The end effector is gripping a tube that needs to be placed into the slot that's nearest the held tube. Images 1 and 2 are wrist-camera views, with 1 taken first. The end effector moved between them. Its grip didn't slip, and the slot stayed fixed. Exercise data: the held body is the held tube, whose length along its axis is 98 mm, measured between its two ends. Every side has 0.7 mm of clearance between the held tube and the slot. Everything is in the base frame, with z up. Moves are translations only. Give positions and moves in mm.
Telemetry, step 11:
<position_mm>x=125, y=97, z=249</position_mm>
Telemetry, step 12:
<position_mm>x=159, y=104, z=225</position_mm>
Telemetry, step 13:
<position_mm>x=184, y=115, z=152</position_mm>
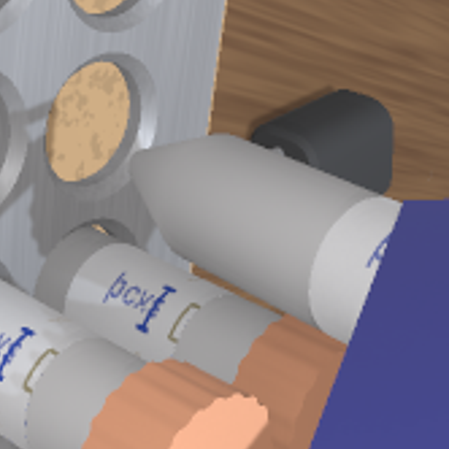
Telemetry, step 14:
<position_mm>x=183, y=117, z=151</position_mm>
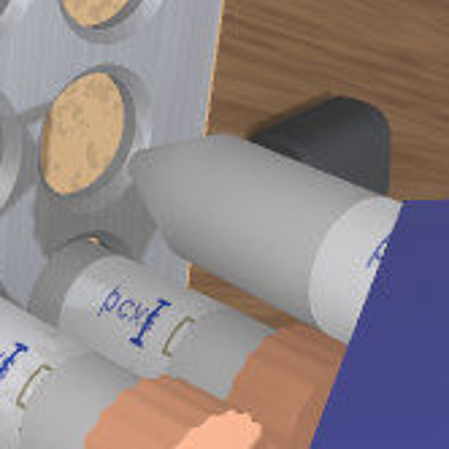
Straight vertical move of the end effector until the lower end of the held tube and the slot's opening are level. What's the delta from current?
x=0, y=0, z=-10
